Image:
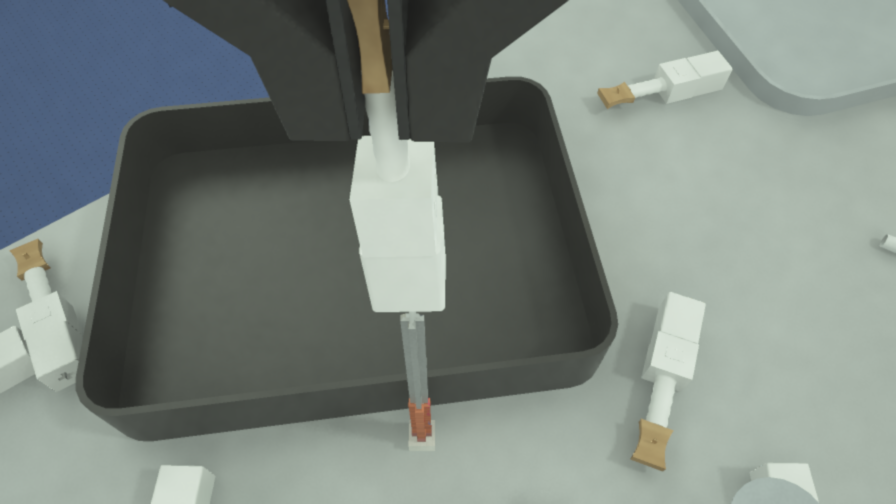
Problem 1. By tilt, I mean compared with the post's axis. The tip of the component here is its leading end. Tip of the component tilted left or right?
Right

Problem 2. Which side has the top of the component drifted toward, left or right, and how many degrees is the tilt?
Left, 2°

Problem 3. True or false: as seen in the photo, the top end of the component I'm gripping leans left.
True

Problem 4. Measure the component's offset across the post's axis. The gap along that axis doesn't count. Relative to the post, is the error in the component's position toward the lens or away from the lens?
Toward the lens

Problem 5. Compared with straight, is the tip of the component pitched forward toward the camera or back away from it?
The tip is pitched forward toward the camera.

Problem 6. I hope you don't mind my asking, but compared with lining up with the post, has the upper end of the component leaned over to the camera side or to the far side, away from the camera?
Far side
